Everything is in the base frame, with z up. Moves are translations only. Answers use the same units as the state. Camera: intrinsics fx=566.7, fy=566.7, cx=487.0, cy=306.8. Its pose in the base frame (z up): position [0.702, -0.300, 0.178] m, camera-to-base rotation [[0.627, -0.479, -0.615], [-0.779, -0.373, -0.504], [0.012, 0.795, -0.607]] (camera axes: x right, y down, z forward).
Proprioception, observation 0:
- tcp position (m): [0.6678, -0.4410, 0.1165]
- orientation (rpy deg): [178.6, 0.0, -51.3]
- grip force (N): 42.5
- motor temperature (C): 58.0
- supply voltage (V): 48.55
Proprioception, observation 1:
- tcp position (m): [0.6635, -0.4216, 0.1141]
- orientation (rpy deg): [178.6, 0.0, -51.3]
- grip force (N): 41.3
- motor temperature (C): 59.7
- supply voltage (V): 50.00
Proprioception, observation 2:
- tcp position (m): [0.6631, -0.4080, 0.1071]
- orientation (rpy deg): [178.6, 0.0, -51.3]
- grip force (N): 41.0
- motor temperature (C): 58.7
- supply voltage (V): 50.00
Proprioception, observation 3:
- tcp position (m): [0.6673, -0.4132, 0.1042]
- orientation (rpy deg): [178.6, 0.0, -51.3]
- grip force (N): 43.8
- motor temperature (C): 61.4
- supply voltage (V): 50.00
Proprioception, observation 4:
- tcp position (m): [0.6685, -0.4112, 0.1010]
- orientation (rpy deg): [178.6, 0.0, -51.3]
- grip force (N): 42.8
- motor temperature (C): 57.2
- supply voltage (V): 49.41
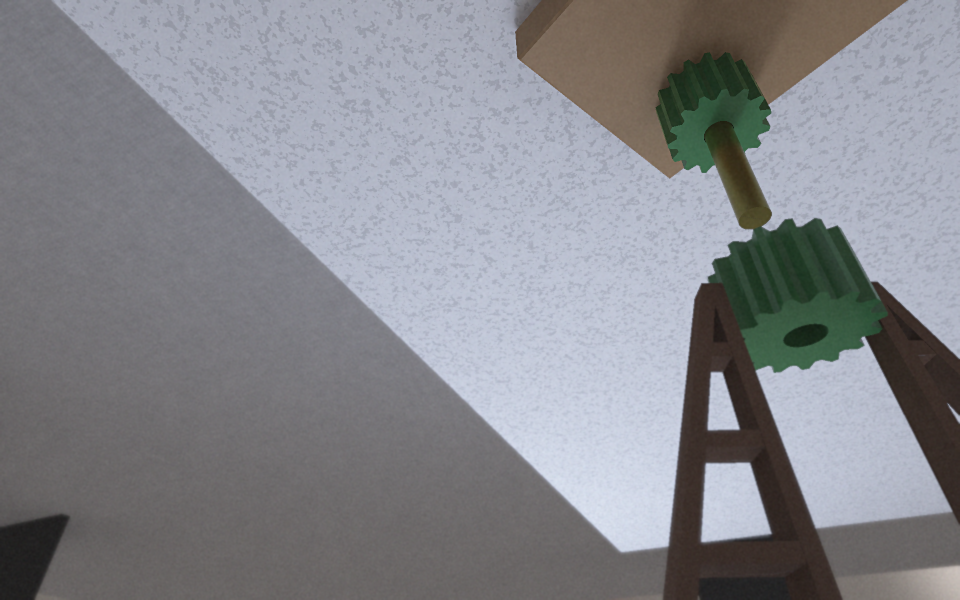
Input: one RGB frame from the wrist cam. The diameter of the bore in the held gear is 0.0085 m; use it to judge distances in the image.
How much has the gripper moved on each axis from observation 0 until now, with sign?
[0.0007, 0.0298, -0.0155]
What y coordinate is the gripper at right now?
-0.4112
